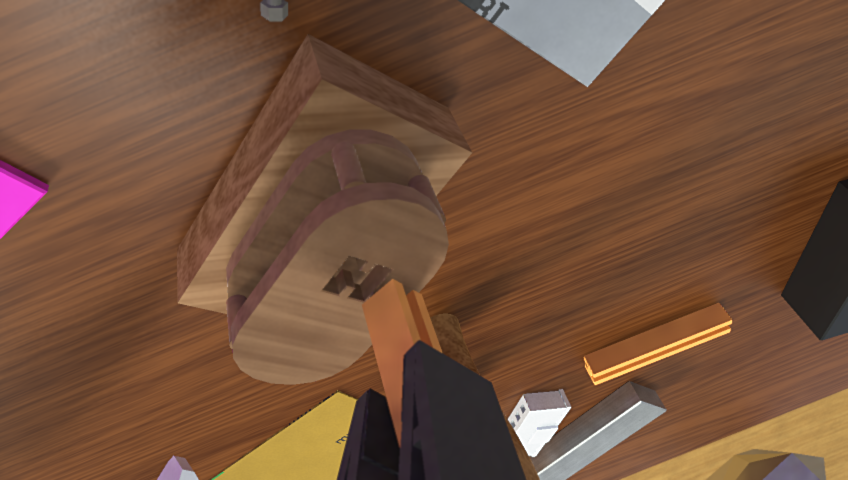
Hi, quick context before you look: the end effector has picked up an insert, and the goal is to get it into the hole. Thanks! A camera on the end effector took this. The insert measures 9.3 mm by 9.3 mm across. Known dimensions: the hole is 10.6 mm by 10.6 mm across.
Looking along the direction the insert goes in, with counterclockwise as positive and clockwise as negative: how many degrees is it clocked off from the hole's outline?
-11°
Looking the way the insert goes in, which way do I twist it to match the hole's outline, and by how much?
Counterclockwise, 11°
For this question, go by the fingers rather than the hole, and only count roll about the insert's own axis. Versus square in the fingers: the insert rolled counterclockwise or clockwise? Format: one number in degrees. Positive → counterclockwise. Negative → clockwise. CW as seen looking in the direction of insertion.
-9
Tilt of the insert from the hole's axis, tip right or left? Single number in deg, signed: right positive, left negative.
0
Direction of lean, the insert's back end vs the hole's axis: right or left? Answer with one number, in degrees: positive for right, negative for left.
0
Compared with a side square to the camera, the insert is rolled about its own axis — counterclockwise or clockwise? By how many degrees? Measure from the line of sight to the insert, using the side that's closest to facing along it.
Counterclockwise, 33°
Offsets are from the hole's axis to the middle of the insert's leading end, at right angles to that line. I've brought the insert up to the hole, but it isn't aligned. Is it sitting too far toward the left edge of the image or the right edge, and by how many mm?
The right edge, 5.8 mm
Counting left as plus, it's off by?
-5.8 mm
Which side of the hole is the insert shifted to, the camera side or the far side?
The far side, 6.7 mm.
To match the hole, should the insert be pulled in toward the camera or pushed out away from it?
Pulled in
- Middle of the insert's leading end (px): (391, 298)
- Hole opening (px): (357, 280)
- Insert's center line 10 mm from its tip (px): (403, 335)
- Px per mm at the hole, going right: 4.9
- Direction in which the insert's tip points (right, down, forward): [-0.27, -0.69, 0.68]
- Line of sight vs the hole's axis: 49°
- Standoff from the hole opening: 1.9 mm
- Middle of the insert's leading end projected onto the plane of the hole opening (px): (389, 292)
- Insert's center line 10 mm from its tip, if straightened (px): (403, 335)
